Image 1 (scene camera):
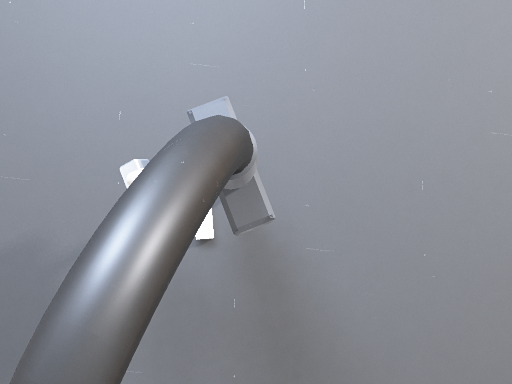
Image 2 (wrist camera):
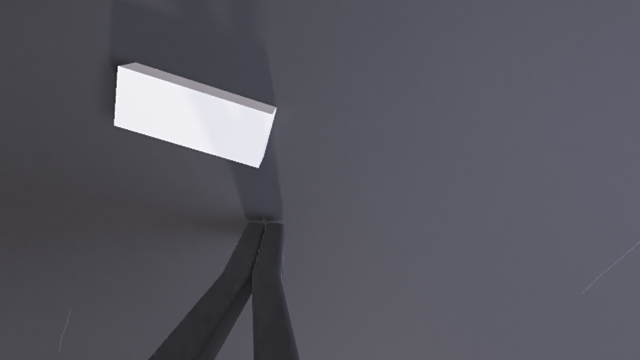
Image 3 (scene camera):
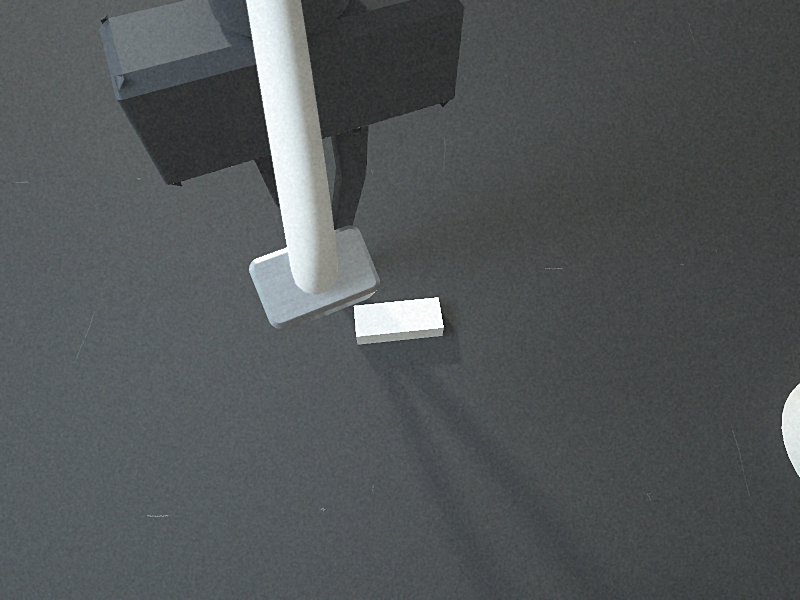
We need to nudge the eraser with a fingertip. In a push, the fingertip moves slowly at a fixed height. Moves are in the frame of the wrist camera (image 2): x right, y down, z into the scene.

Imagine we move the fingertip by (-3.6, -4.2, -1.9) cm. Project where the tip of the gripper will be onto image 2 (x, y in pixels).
(157, 126)

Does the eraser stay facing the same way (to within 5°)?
No.

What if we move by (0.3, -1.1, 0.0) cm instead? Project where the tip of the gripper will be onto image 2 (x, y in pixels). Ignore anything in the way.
(274, 207)
